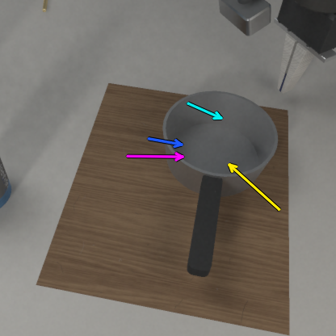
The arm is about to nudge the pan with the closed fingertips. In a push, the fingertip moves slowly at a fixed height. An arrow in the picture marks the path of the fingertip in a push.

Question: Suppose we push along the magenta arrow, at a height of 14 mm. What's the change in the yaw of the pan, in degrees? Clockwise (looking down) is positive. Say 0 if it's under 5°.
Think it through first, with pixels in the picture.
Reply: The push goes from (127, 156) to (182, 156).
In the picture, it goes mostly right.
The center of mass is at (214, 153).
The push's line passes through the center of mass.
Pushing right, through the center of mass, slides it with almost no turn.
Answer: 0
